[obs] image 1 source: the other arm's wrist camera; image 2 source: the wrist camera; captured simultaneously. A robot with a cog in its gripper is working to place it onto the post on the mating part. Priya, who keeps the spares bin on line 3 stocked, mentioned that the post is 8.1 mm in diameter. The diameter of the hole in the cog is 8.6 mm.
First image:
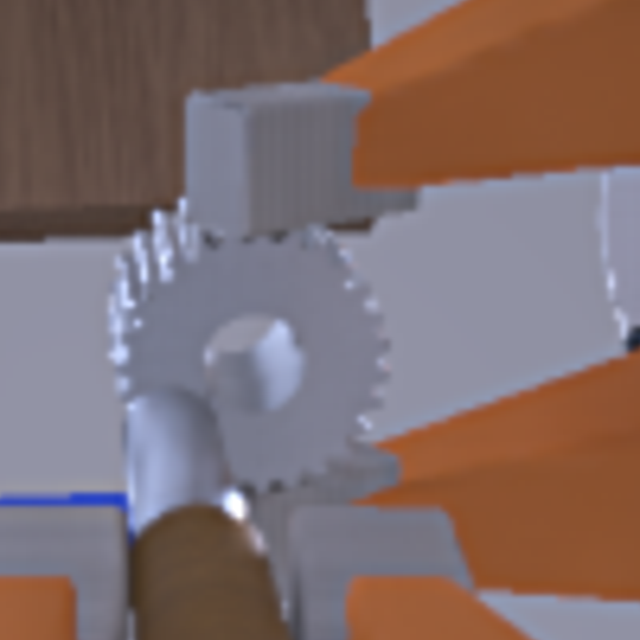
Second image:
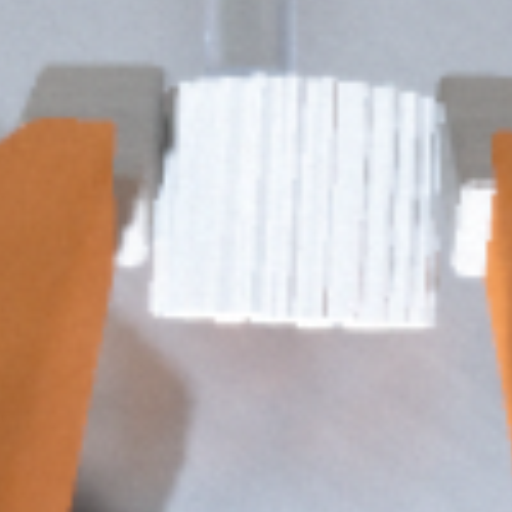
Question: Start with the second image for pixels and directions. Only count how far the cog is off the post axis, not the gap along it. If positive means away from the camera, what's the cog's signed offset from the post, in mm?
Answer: -7.3 mm
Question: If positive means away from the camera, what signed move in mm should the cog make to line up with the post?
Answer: +7.3 mm
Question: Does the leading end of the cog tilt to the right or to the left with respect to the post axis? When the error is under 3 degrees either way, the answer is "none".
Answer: none
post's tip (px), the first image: (170, 433)
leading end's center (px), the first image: (254, 364)
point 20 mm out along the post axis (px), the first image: (155, 359)
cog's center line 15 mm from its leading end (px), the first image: (236, 317)
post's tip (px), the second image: (249, 76)
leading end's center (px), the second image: (304, 103)
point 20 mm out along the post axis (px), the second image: (241, 300)
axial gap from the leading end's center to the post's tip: 3.6 mm
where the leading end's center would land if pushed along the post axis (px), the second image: (305, 61)
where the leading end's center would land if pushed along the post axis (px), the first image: (259, 378)
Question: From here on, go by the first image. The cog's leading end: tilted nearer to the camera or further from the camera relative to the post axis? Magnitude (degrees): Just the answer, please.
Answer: nearer, 1 degree
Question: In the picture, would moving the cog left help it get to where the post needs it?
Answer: Yes
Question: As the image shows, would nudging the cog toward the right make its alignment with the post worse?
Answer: Yes
